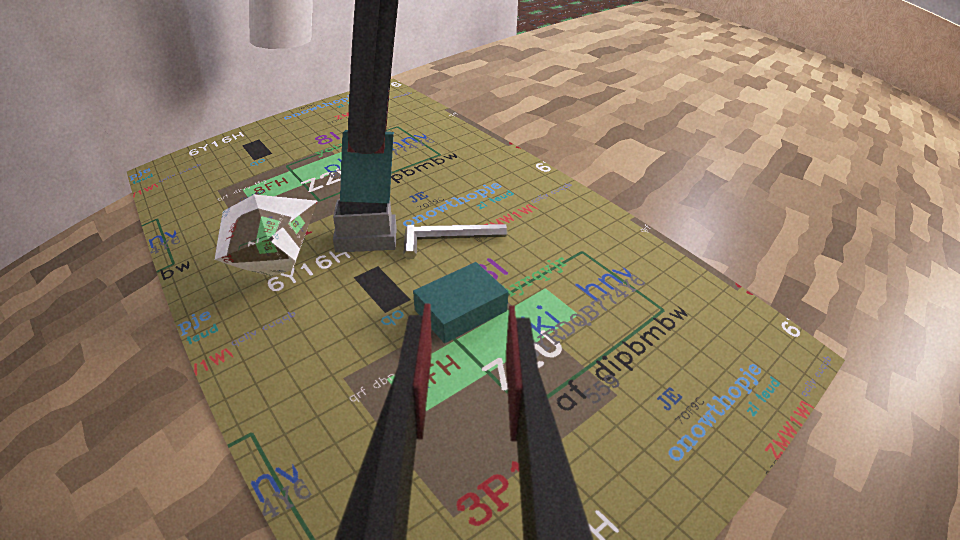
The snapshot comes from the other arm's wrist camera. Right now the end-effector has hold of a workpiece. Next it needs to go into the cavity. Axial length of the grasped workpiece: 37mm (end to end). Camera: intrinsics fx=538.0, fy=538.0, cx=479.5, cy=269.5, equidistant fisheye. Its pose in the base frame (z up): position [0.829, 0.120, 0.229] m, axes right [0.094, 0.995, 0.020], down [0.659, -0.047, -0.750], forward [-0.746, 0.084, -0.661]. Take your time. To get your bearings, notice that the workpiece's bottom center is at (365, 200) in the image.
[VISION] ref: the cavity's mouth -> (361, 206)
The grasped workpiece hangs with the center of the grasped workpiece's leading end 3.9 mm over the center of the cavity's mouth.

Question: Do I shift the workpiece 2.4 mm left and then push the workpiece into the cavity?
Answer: No. Swing the workpiece's rear end 9 deg left and 20 deg towards the camera, pivoting on its bottom. Then make that move, and guide it straight in.
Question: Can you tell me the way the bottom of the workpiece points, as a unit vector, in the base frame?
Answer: [0.36, -0.11, -0.93]
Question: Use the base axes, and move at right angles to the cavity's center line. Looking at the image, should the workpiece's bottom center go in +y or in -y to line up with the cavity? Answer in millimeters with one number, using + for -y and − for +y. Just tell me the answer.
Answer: 2.4
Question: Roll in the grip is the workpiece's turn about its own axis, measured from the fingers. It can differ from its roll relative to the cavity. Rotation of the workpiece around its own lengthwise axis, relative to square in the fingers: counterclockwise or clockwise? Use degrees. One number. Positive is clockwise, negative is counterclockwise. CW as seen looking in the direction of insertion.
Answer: 0
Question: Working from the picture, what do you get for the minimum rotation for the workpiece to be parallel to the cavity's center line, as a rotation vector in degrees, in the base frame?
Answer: [6, 21, 0]
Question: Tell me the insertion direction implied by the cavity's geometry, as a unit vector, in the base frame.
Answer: [0.00, 0.00, -1.00]
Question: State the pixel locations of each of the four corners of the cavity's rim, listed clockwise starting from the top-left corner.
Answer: (338, 200), (387, 197), (386, 212), (335, 215)
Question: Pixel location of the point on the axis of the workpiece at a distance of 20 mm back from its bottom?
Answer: (367, 163)
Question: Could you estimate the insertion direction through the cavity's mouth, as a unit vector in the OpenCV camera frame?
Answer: [-0.02, 0.75, 0.66]
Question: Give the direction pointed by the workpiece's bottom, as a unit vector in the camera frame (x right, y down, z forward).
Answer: [-0.09, 0.94, 0.33]
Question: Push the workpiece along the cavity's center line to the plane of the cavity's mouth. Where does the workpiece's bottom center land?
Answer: (366, 205)
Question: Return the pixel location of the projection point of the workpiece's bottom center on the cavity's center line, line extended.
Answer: (361, 200)
